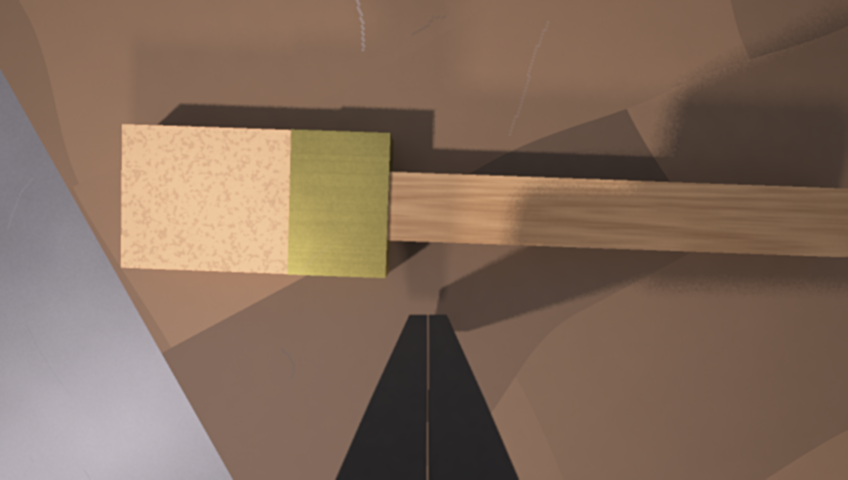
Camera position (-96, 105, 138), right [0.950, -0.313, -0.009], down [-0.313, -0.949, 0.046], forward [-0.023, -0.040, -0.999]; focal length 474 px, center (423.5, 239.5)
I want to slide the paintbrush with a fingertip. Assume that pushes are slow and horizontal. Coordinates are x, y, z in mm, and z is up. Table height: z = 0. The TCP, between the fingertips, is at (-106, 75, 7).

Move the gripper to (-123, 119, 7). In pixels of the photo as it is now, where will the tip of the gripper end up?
(321, 199)

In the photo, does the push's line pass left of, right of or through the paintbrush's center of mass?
Left of it

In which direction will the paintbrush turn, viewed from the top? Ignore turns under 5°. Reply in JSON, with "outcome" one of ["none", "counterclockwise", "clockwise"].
{"outcome": "clockwise"}
